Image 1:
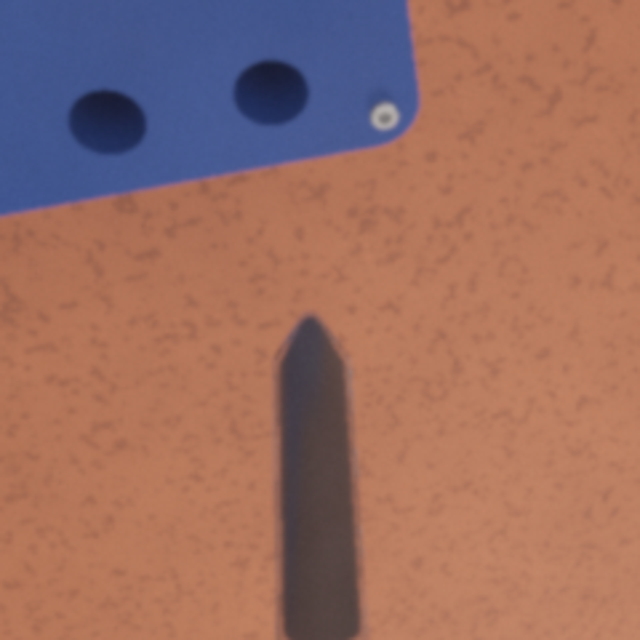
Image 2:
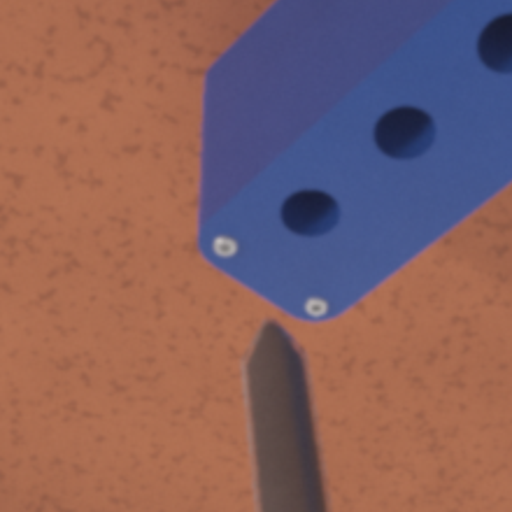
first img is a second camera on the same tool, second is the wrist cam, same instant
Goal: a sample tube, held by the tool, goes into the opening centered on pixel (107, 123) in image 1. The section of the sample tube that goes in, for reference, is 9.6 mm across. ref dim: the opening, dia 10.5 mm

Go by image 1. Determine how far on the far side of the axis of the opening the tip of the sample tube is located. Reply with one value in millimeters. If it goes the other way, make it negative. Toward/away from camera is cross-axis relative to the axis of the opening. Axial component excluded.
6.7

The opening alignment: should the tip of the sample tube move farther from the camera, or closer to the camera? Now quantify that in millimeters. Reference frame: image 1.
6.7 mm closer

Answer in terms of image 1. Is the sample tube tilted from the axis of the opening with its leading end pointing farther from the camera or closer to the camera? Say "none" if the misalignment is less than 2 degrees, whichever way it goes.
none

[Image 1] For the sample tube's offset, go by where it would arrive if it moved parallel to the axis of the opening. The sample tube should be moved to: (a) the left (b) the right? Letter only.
a

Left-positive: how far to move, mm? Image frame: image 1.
23.6 mm

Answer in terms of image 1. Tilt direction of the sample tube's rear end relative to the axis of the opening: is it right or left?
left

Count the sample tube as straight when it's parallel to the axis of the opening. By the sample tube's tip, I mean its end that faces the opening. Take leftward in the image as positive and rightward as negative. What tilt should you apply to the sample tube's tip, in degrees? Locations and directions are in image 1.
5°
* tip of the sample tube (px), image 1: [310, 317]
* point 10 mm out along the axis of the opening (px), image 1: [108, 166]
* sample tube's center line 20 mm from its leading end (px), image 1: [314, 432]
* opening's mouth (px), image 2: [404, 133]
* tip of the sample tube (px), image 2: [270, 323]
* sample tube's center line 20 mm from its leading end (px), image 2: [282, 420]
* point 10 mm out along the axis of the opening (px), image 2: [410, 170]
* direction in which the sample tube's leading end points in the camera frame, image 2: [-0.20, -0.71, 0.67]
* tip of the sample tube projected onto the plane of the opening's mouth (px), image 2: [266, 178]
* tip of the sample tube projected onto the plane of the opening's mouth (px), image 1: [282, 155]
